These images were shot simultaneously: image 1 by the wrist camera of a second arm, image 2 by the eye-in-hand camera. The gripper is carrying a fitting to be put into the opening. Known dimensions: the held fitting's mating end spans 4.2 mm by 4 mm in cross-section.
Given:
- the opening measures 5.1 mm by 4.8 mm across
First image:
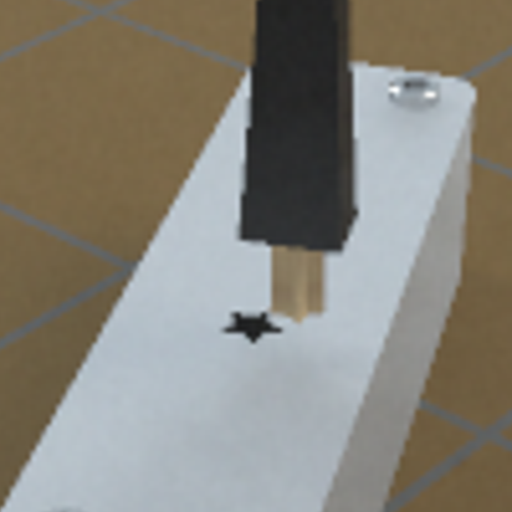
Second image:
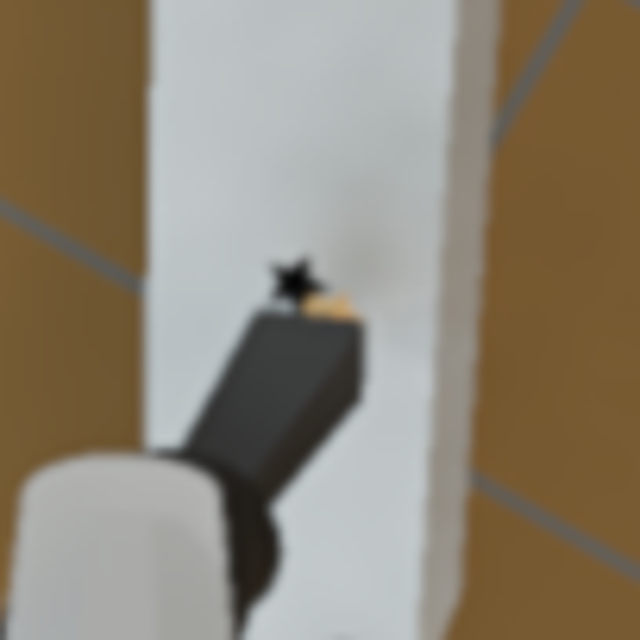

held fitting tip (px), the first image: (296, 309)
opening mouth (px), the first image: (252, 325)
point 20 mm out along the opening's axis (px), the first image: (262, 99)
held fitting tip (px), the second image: (336, 314)
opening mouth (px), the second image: (295, 285)
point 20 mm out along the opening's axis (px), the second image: (225, 387)
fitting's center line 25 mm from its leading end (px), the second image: (241, 454)
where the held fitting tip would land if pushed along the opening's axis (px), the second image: (344, 302)
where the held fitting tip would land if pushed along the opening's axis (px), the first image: (294, 339)

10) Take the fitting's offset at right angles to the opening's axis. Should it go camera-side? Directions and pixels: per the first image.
No.

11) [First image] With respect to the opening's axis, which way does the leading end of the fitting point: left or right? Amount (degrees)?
right, 1°

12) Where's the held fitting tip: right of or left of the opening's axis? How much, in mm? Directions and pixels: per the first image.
right, 3.4 mm

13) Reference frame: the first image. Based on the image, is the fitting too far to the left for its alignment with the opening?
No

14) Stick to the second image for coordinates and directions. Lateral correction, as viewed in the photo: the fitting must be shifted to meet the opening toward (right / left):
Left

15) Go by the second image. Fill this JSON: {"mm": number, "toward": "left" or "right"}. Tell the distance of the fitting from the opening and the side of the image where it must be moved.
{"mm": 3.6, "toward": "left"}
